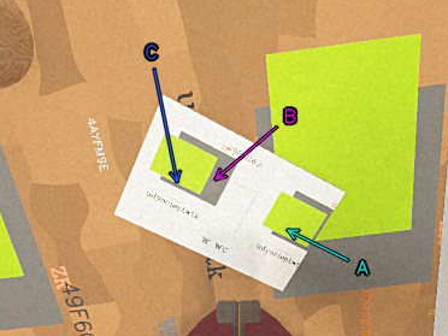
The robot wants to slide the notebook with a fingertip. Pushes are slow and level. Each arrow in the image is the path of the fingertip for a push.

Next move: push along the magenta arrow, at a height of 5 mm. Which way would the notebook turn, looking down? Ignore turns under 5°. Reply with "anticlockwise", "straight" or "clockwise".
anticlockwise
